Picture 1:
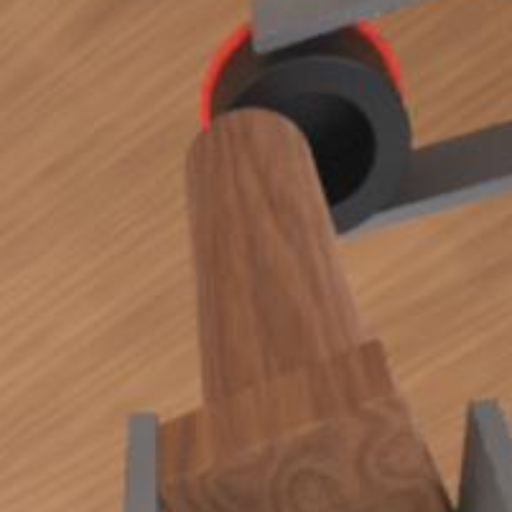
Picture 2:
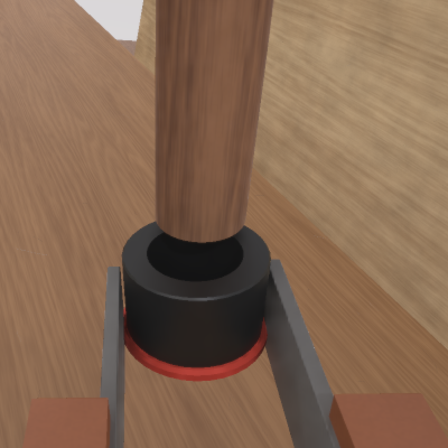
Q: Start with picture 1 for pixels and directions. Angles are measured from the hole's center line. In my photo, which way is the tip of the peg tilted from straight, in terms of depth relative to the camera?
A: Away from the camera
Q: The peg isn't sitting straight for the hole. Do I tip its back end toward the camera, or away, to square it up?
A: Away
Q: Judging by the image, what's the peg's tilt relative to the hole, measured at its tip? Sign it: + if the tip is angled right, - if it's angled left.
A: -2°
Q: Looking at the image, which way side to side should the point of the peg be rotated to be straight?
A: Right
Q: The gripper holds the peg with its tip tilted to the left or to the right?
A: The tip is tilted to the left.
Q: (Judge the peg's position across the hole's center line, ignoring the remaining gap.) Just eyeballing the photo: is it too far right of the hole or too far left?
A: It's too far left.
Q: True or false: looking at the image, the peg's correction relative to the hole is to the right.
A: True
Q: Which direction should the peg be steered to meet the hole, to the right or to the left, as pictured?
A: It should be steered to the right.
